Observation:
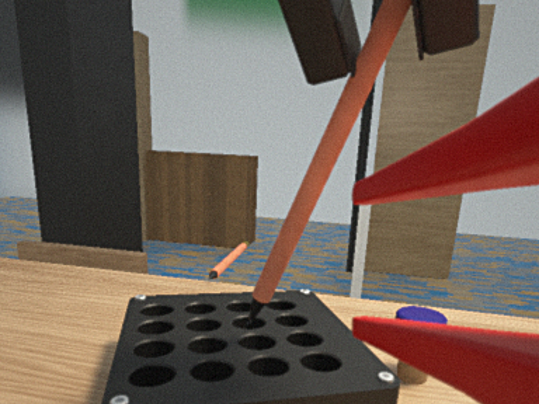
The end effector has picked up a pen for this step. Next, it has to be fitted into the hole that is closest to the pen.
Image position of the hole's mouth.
(257, 341)
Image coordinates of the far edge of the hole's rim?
(257, 333)
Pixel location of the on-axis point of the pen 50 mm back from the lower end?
(297, 219)
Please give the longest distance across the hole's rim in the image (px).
37 px
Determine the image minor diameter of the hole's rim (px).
16 px
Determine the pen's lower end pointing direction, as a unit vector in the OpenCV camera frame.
[-0.38, 0.81, 0.44]
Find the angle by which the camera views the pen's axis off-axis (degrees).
56°
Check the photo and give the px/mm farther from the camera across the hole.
1.0
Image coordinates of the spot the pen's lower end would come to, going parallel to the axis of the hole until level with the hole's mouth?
(248, 339)
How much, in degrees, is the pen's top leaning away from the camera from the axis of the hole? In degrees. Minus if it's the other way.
-13
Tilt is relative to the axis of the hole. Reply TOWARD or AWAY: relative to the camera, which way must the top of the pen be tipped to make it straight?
AWAY
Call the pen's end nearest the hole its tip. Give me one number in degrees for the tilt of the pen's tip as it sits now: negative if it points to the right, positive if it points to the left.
+19°
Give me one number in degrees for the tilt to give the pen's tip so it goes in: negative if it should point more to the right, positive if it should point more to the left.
-19°
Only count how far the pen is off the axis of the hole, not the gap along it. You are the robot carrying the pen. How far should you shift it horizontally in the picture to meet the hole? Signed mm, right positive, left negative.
+3.9 mm
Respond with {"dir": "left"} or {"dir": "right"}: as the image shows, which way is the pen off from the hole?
{"dir": "left"}
